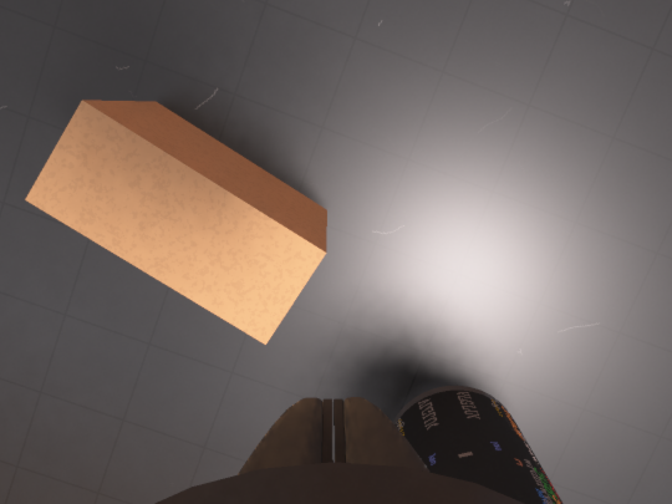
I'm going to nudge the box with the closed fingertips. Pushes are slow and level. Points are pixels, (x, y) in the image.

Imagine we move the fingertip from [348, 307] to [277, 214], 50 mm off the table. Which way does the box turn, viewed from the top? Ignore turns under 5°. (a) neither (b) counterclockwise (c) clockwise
b
